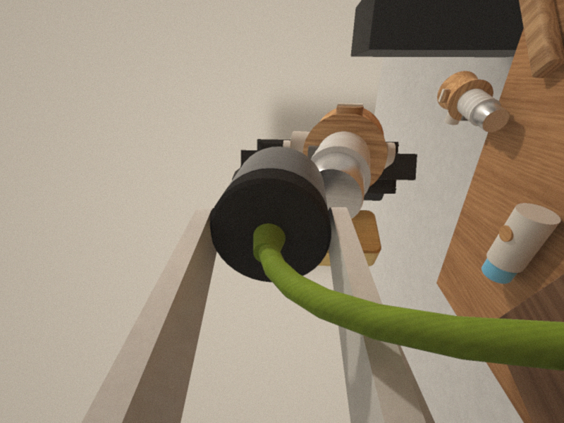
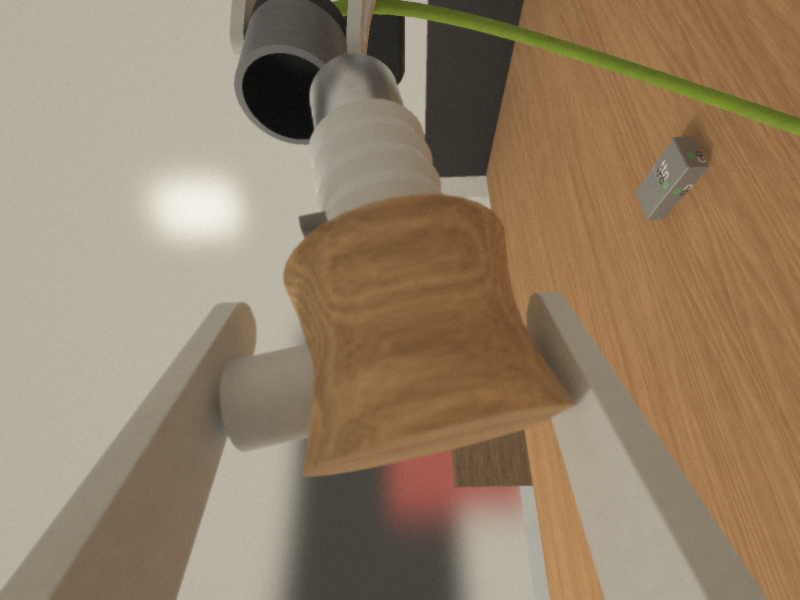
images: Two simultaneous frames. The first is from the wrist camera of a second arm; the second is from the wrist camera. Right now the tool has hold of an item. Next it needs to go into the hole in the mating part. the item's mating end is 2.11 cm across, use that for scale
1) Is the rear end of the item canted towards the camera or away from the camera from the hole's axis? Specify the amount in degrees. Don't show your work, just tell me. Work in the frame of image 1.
0°
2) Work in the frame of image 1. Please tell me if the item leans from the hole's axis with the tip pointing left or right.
Left
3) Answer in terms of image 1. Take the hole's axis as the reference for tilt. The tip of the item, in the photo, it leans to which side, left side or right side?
left
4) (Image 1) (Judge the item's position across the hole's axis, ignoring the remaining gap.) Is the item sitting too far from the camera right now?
Yes
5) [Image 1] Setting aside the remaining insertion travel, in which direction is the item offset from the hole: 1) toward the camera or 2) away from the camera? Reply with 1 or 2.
2
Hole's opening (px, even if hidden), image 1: (279, 190)
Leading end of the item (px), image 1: (330, 198)
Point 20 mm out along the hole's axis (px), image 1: (284, 170)
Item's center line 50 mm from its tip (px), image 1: (343, 156)
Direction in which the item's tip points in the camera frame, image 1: [-0.27, 0.45, -0.85]
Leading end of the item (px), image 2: (354, 96)
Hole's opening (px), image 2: (292, 101)
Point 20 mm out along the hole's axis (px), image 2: (283, 158)
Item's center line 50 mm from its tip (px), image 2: (398, 274)
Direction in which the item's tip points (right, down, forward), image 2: [-0.22, -0.88, 0.43]
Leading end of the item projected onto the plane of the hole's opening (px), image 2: (354, 82)
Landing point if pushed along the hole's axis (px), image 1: (332, 204)
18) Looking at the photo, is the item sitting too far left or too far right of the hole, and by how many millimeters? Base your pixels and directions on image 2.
Too far right, 14.5 mm
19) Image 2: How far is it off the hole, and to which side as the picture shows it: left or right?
14.5 mm to the right
